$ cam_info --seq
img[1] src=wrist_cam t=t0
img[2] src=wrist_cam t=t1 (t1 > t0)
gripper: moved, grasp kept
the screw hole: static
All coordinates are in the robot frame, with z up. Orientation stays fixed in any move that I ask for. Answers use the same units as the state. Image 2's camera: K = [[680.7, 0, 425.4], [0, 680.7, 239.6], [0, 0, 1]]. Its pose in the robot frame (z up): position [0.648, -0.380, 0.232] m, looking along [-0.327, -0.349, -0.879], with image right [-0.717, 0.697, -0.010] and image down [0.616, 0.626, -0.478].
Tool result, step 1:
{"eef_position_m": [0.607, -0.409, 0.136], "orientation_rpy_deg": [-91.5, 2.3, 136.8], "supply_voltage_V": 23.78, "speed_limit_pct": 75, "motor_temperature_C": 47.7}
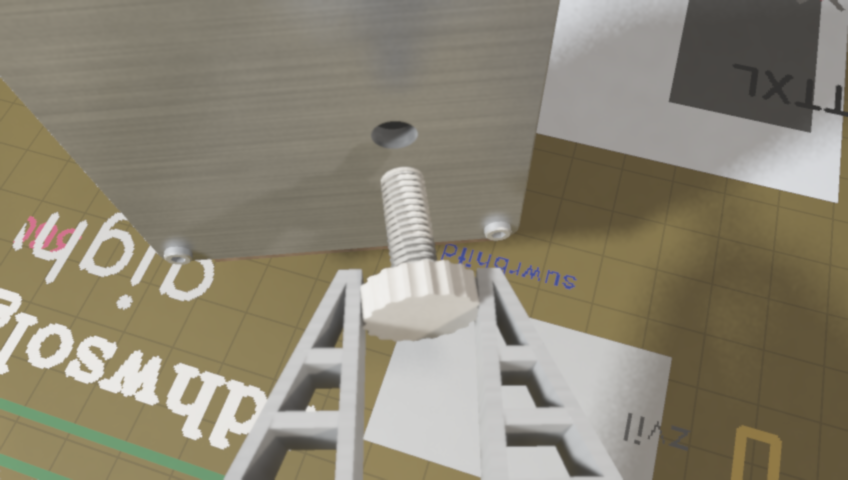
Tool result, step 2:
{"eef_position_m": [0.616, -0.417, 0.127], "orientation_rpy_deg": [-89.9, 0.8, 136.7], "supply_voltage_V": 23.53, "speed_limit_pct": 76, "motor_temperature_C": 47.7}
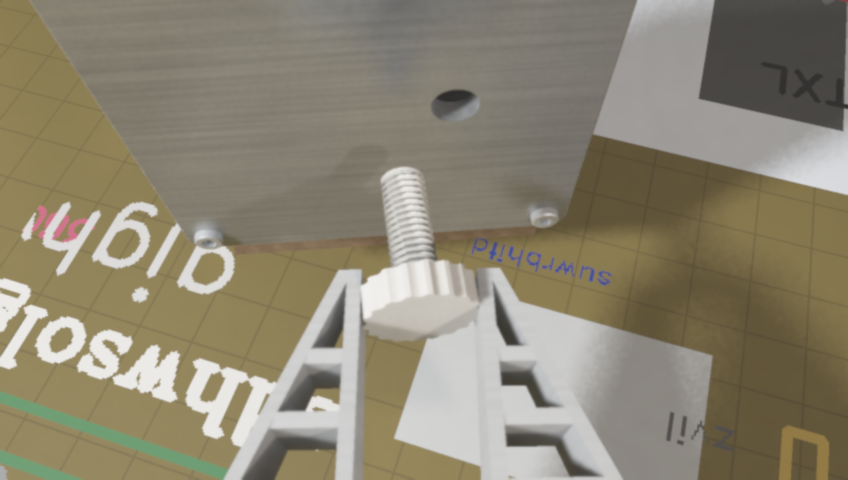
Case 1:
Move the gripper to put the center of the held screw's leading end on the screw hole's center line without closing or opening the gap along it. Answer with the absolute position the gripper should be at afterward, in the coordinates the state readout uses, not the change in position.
[0.608, -0.410, 0.132]
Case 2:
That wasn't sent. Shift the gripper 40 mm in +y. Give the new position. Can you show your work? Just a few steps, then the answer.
Now at [0.616, -0.417, 0.127]
Move by [0.000, 0.040, 0.000]
x: 0.616 + 0.000 = 0.616
y: -0.417 + 0.040 = -0.377
z: 0.127 + 0.000 = 0.127
=> [0.616, -0.377, 0.127]
